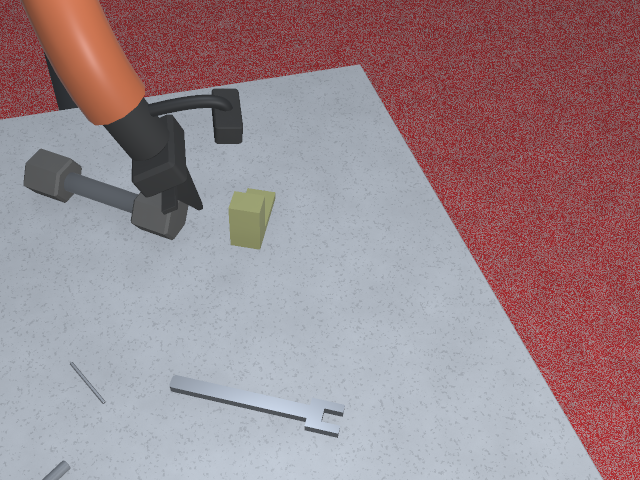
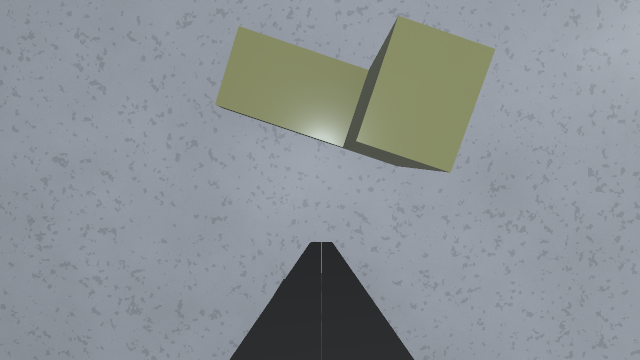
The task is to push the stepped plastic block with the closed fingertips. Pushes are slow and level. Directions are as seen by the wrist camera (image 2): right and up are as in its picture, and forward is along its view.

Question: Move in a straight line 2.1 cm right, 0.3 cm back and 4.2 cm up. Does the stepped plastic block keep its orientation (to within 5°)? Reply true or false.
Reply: false

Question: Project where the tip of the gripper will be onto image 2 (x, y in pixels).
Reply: [376, 138]

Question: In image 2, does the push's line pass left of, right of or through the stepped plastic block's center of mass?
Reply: Right of it

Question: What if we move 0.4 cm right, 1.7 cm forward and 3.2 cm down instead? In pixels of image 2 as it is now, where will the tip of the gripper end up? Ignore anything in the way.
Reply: [329, 308]
